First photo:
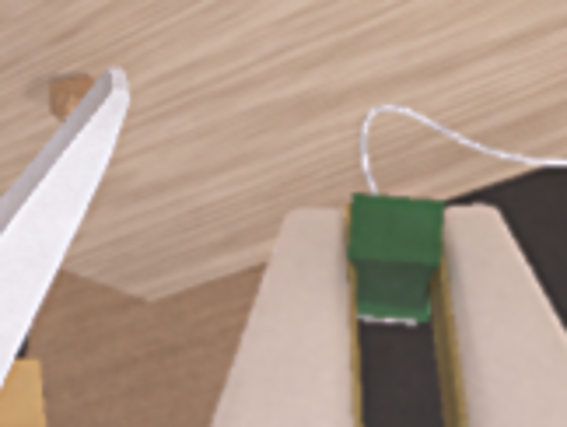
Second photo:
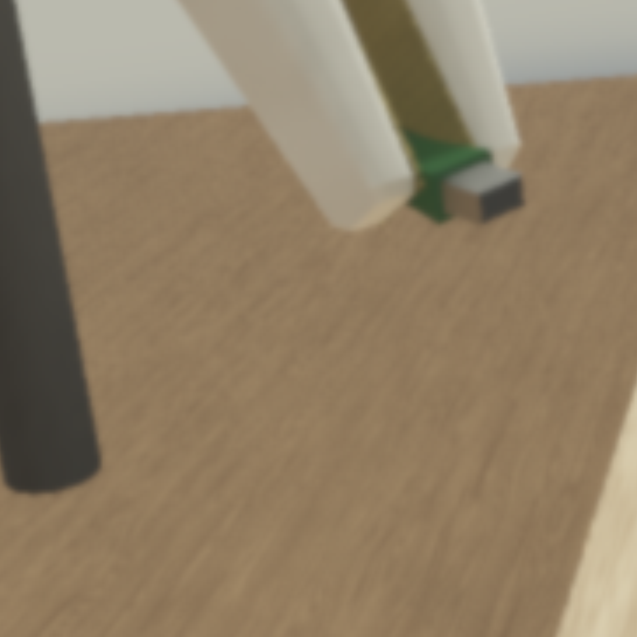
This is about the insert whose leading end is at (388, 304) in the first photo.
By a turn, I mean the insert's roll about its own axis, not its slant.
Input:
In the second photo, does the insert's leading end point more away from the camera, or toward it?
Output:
toward
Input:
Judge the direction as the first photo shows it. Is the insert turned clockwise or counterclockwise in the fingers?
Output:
clockwise
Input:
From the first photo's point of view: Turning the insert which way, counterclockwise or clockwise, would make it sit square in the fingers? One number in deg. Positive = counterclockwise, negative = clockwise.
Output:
6
